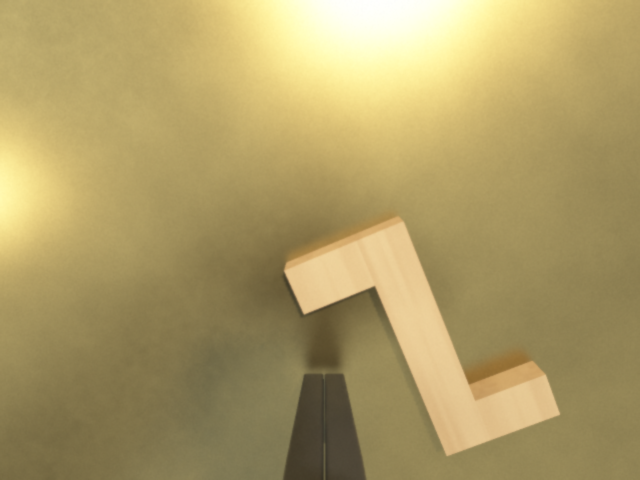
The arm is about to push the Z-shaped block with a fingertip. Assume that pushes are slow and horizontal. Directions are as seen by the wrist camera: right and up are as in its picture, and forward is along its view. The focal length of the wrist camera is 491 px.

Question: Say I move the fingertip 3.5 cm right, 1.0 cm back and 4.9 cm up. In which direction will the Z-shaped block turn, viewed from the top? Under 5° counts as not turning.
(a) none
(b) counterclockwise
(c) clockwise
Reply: c

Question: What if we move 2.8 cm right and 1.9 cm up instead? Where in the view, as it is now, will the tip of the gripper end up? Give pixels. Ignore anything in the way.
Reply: (404, 326)

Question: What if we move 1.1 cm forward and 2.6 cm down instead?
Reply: (323, 444)

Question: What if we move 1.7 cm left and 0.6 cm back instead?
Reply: (271, 386)
